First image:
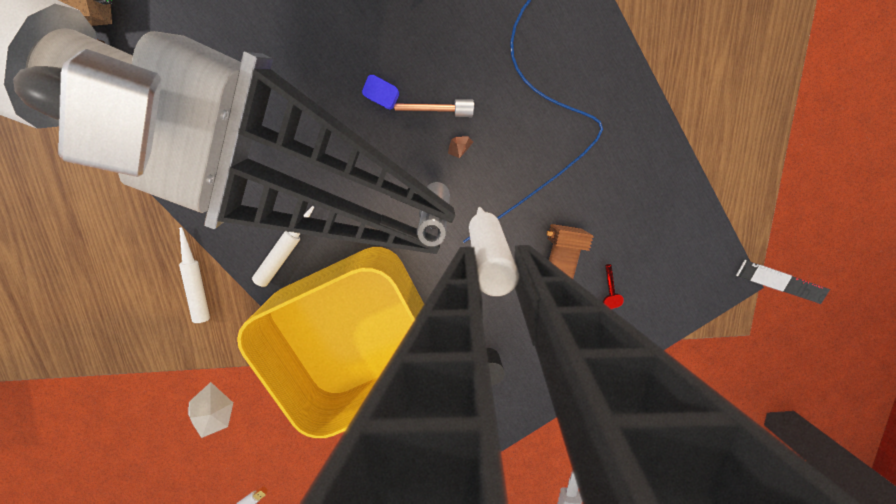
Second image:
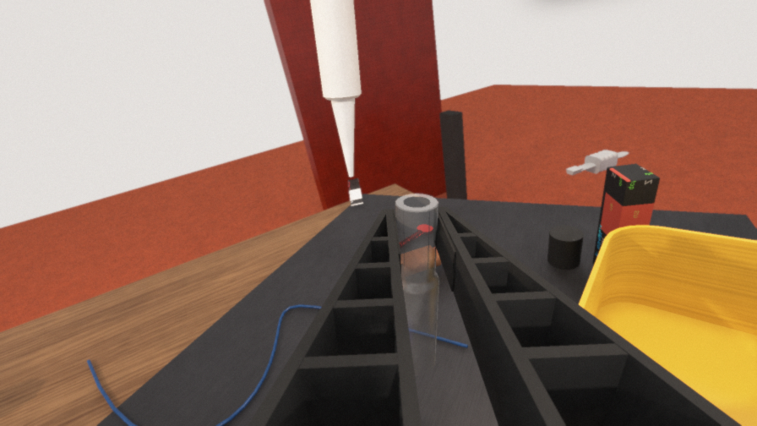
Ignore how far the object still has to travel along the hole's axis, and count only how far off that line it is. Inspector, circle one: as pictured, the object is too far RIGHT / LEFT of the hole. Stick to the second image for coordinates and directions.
Left

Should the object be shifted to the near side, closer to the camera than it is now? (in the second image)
Yes

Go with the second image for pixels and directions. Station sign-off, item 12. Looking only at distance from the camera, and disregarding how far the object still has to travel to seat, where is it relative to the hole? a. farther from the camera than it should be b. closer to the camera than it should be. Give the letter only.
a

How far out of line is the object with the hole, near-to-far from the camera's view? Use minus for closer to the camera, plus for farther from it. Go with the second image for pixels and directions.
+17.1 mm
